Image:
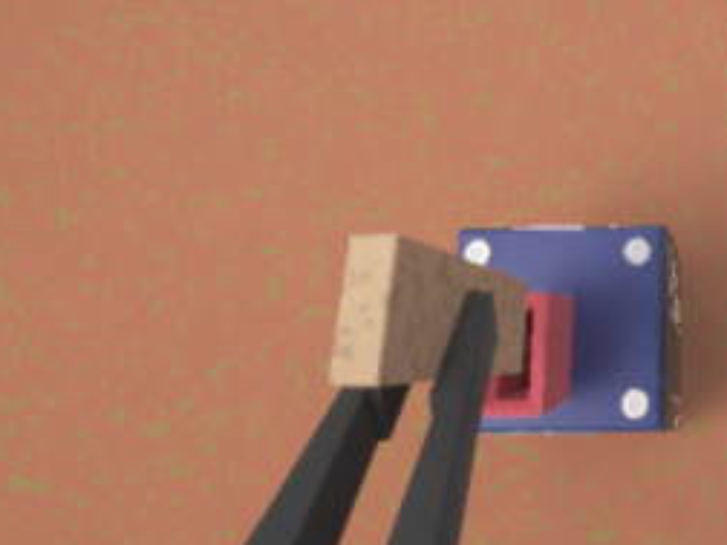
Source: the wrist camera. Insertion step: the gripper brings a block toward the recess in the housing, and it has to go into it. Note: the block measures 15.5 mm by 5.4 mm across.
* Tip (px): (510, 325)
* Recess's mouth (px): (513, 353)
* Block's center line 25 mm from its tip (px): (472, 321)
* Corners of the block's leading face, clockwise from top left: (499, 281), (528, 281), (521, 372), (491, 372)
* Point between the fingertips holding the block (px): (450, 308)
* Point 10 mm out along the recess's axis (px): (501, 355)
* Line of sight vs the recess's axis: 13°
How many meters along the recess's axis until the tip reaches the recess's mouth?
Hard to tell from nearly end-on: probably 0.0000 to 0.0180 m. A side view would help.
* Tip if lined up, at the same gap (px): (501, 355)
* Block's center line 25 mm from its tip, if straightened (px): (473, 327)
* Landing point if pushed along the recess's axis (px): (522, 325)
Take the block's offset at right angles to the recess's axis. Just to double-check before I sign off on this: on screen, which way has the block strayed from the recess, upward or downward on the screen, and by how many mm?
Upward, 5.0 mm
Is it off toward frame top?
Yes
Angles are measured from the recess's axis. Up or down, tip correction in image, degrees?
Up 2°
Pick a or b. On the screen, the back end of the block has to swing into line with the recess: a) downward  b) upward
a
